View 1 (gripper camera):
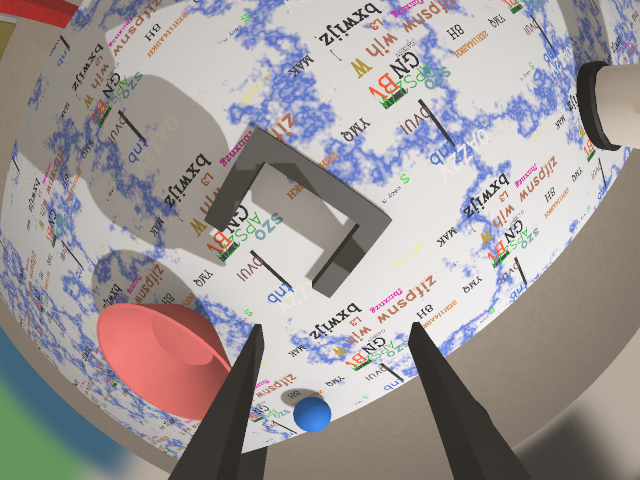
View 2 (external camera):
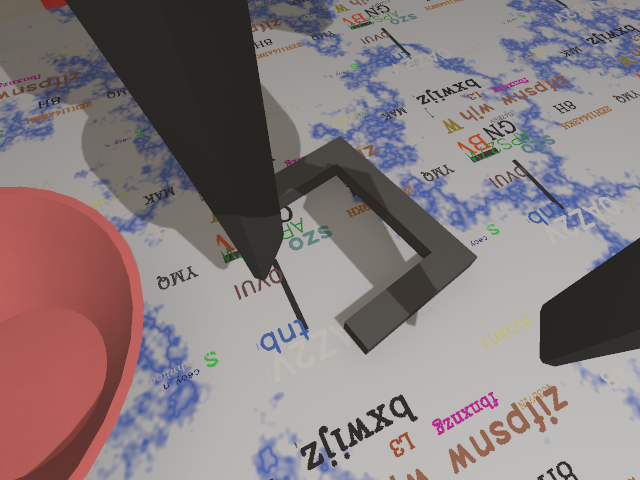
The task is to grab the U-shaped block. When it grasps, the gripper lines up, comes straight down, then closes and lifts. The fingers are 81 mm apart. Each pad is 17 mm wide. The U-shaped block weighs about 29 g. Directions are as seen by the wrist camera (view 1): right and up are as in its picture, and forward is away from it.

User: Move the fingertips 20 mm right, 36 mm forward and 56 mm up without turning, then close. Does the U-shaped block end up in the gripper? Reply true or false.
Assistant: true
